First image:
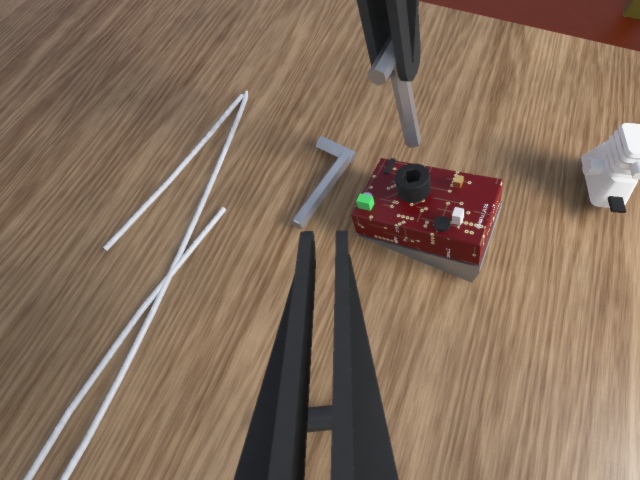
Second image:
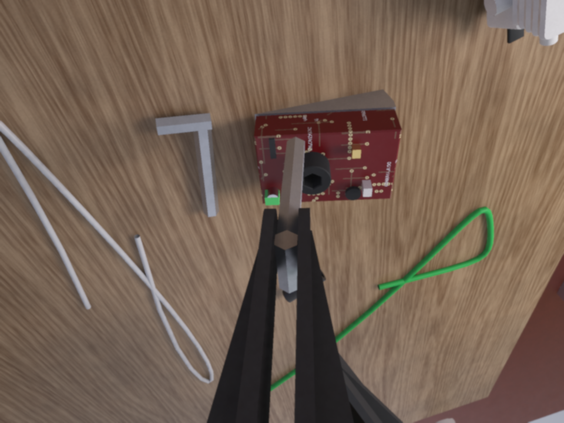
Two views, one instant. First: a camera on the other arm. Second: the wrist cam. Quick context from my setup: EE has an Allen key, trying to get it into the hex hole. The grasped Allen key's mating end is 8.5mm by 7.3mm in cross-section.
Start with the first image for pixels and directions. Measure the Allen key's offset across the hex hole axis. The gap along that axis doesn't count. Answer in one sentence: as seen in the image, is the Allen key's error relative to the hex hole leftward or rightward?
Its error is rightward.

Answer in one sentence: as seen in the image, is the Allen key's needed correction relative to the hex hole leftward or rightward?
Its needed correction is leftward.

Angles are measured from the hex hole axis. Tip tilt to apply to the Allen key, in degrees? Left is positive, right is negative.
+4°

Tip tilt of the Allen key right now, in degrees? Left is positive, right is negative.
-4°

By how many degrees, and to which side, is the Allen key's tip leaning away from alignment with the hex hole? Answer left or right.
4 degrees, right

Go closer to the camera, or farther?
Closer.

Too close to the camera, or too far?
Too far.
